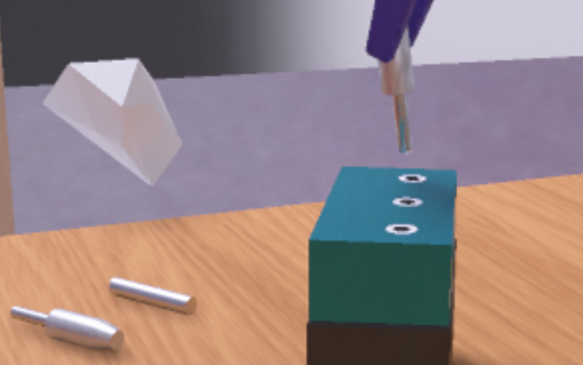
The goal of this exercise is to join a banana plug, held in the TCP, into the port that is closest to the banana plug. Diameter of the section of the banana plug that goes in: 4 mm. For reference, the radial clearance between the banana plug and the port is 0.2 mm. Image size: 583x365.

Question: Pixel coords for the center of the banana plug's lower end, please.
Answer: [405, 151]
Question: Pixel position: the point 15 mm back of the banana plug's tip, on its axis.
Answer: [399, 100]
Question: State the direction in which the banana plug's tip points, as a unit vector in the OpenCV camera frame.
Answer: [0.10, 0.93, 0.35]
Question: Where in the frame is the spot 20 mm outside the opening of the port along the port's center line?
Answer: [414, 109]
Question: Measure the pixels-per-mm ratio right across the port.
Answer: 3.5
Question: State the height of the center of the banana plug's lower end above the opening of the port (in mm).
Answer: 7.6
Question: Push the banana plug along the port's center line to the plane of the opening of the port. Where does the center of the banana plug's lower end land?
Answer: [405, 177]
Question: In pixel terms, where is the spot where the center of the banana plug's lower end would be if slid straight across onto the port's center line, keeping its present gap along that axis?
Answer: [413, 152]
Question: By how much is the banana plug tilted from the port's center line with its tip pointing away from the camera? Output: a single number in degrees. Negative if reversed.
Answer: 4
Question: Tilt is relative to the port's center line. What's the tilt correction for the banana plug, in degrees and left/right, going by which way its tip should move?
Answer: 8° left
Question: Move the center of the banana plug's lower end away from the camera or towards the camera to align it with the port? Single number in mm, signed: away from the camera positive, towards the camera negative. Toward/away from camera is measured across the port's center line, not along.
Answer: -0.8
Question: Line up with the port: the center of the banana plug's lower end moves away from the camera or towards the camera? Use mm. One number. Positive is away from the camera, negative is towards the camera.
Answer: -0.8
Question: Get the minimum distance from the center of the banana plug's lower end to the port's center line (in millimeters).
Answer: 2.2
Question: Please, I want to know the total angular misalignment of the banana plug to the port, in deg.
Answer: 9
